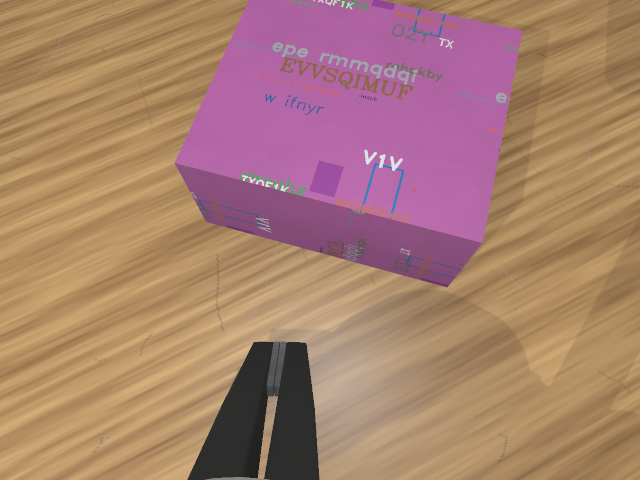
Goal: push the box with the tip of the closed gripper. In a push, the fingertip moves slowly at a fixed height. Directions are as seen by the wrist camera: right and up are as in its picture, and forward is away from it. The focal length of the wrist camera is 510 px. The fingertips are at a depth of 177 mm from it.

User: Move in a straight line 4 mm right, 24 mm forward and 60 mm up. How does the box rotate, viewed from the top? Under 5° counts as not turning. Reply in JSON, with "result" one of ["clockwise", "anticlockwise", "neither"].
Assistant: {"result": "clockwise"}
